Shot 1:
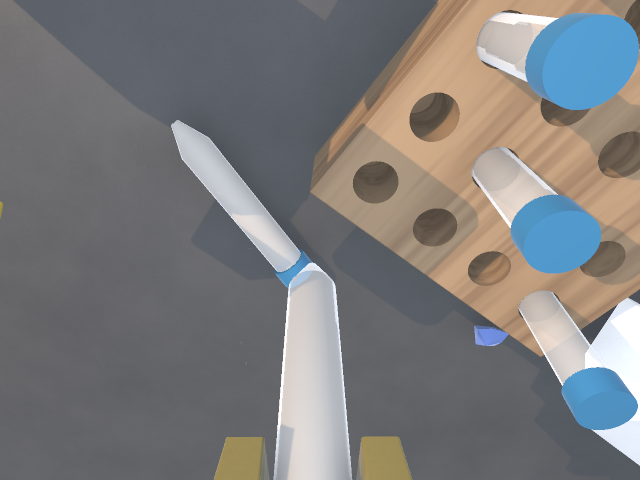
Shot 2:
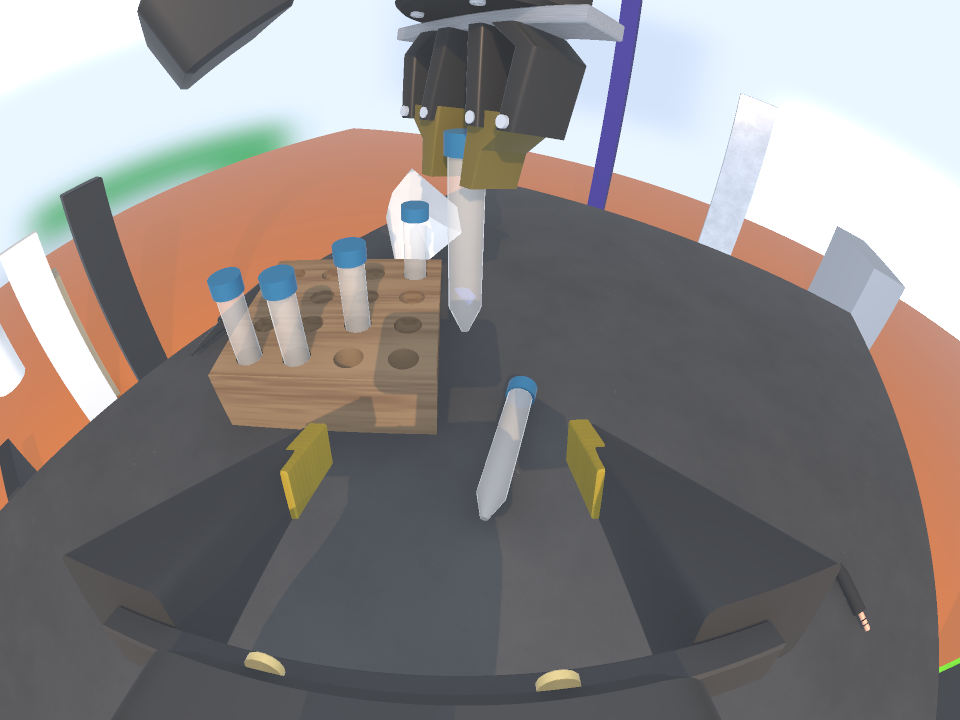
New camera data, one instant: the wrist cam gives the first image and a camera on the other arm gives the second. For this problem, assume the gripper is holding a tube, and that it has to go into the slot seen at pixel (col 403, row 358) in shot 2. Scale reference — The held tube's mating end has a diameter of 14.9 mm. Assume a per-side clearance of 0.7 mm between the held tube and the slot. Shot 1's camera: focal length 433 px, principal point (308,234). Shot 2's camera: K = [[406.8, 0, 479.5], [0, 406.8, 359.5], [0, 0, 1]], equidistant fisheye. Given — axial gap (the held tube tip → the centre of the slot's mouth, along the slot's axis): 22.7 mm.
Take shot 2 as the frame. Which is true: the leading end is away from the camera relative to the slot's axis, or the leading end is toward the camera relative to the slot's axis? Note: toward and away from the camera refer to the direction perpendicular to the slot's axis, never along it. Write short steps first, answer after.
Shot 2: leading end at (464,329), slot at (403,358)
Shot 1: leading end at (312,267), slot at (375,182)
Let g be the gap along the axis, d the offset away from shot 2's camera, and s the offset to the right in shot 2
s ≈ 30.6 mm
In shot 2 it looks 11.8 mm out along the axis: 0.75 g + 0.66 d - 0.06 s = 11.8
In shot 1 it looks -26.5 mm across the axis (right is positive): 0.65 d - 0.76 s = -26.5
Solving: g = 22.6 mm, d = -5.0 mm
=> Toward
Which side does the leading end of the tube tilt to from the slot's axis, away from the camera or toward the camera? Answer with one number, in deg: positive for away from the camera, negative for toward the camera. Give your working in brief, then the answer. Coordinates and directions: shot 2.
If it were straight, the tube would be seen about 53° from end-on
It's seen about 55° from end-on
Its back end leans 55 - 53 = 2° away from the camera, so its leading end points toward the camera
=> -2
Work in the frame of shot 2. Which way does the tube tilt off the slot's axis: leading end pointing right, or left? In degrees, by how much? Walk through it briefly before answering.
Leading end at (464,329)
50 mm back along its center line: (465,231)
If it were straight, that would be at (471,233)
The difference has a component of 5.3 px left
At about 2.43 px/mm, that's 5.3 / 2.43 = 2.2 mm
Its back end leans asin(2.2 / 50) = 3° that way, so its leading end points right
=> 3° right
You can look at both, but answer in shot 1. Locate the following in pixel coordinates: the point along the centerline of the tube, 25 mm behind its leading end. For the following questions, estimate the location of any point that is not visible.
(312,313)
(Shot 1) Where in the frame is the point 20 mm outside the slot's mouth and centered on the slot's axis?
(380,206)
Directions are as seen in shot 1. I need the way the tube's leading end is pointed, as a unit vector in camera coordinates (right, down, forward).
[0.00, -0.47, 0.88]
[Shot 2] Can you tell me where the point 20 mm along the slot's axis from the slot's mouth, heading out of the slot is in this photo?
(401,327)
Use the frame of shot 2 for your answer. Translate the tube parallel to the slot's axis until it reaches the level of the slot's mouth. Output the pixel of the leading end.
(462,365)
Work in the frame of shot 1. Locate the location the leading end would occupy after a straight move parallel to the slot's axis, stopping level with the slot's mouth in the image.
(315,235)
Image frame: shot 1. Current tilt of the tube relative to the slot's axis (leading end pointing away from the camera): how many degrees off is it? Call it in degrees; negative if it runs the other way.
1
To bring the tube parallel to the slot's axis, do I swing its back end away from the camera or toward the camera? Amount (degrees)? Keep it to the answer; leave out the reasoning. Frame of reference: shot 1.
1° away
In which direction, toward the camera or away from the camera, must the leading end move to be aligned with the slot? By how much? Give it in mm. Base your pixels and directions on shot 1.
20.8 mm toward
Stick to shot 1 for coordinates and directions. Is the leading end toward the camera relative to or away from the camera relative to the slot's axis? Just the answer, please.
Away
